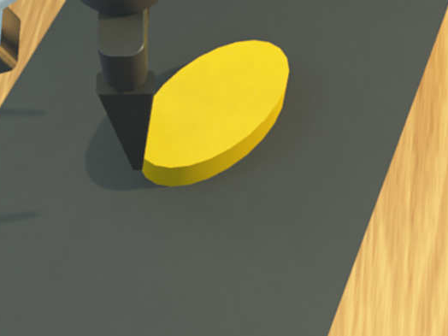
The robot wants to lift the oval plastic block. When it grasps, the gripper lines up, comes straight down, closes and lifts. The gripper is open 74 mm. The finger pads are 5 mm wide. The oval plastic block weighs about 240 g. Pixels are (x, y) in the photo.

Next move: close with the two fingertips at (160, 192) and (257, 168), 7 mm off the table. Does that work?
No
